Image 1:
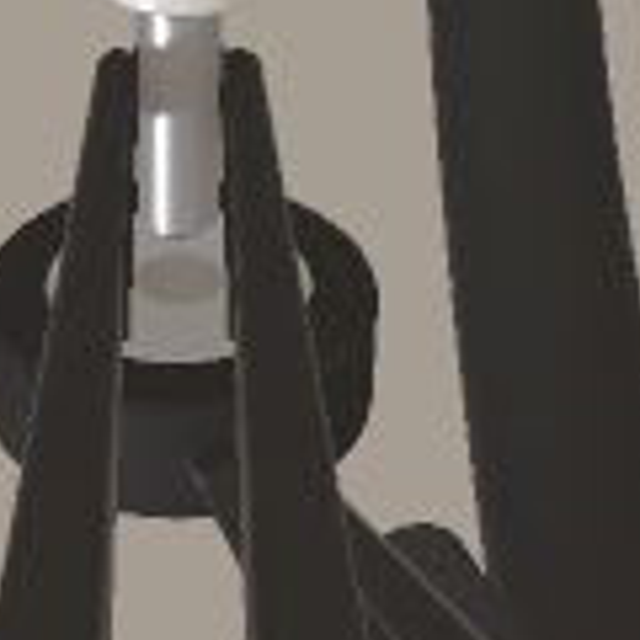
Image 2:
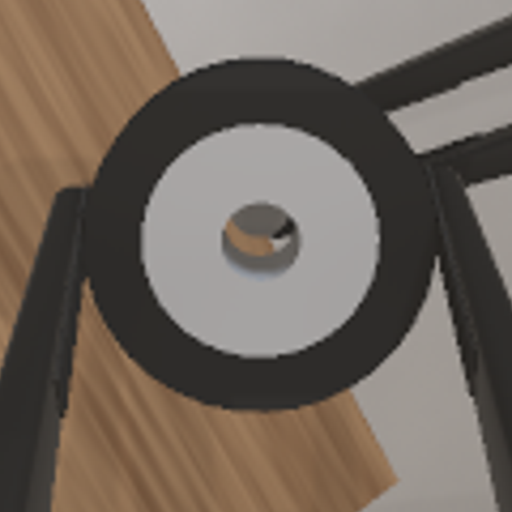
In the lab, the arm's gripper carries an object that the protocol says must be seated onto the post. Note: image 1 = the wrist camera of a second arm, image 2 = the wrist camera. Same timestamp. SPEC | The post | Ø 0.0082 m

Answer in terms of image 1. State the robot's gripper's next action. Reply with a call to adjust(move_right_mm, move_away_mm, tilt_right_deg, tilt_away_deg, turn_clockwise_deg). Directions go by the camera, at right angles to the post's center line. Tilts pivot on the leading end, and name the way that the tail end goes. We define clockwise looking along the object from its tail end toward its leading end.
adjust(0.0, 0.0, 0, 0, 0)
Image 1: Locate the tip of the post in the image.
(179, 225)
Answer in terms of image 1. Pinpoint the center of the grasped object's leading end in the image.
(179, 278)
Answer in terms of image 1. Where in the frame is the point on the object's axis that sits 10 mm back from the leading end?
(178, 356)
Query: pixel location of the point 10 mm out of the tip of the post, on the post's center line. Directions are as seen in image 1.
(178, 305)
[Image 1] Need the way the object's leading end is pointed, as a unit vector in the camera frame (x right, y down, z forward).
[0.01, -0.92, -0.39]
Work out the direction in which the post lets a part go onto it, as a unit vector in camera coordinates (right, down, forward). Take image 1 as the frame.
[0.01, -0.92, -0.39]
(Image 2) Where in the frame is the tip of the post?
(259, 209)
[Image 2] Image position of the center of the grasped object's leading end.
(259, 219)
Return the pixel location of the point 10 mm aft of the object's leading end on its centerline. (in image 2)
(260, 236)
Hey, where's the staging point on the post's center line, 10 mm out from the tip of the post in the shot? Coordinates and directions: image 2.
(260, 225)
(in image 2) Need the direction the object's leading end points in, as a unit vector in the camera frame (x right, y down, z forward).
[-0.04, -0.13, 0.99]
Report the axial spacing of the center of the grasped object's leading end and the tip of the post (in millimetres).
6.6
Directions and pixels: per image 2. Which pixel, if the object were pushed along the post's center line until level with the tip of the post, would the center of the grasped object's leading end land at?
(259, 209)
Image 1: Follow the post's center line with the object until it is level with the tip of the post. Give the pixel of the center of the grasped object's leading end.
(179, 224)
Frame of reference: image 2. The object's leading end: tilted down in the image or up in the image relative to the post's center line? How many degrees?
0.0 degrees
